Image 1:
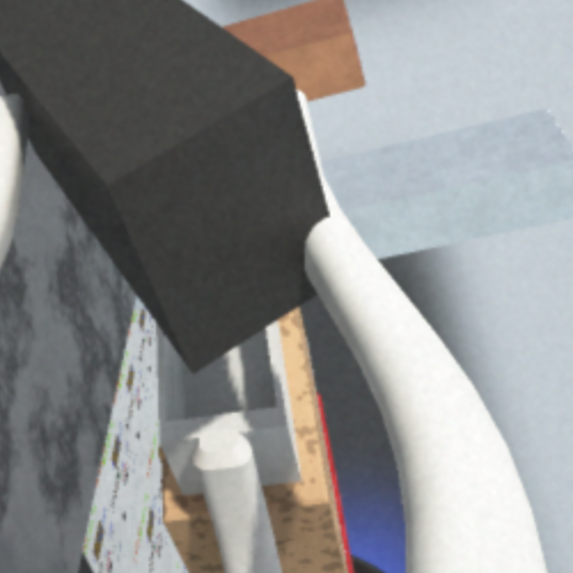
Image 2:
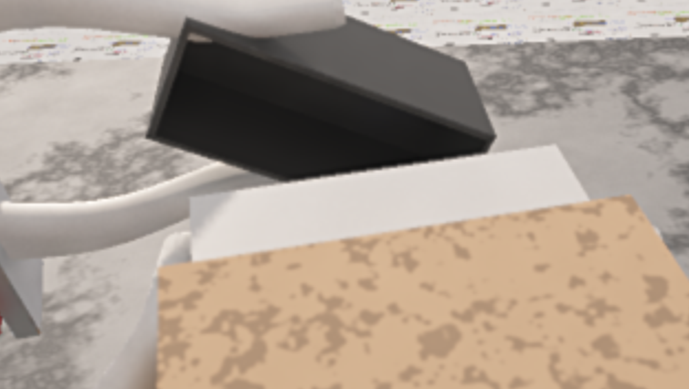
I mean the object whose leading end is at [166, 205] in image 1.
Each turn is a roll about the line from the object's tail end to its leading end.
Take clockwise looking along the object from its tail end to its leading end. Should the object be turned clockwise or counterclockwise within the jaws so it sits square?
Clockwise
